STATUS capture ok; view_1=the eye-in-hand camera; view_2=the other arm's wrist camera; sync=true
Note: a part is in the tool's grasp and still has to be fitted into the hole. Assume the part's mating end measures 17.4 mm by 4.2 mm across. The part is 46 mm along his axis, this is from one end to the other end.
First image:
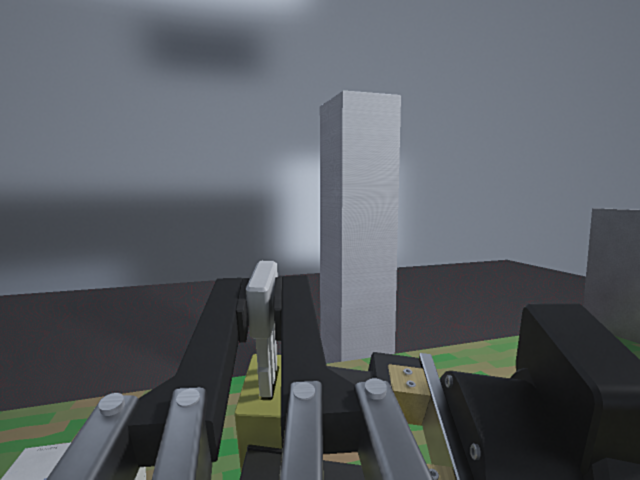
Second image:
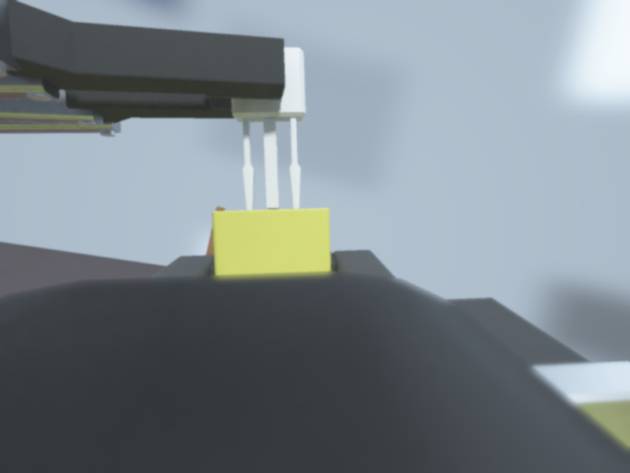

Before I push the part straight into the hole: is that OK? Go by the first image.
Yes. It's lined up and straight, so slide it straight in.
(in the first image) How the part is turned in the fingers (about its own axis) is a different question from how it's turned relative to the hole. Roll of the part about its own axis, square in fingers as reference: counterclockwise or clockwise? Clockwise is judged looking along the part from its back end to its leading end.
clockwise
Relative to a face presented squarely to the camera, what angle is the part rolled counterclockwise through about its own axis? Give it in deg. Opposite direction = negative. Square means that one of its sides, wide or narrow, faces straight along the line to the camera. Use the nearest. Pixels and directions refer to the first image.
-12
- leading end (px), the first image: x=268, y=381
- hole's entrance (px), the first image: x=269, y=381
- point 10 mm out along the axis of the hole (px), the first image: x=268, y=360
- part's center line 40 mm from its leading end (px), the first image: x=263, y=289
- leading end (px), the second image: x=273, y=209
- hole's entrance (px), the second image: x=273, y=210
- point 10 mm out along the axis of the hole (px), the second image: x=272, y=176
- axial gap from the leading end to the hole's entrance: 0.2 mm
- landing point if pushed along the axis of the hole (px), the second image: x=273, y=210
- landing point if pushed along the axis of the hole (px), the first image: x=268, y=381
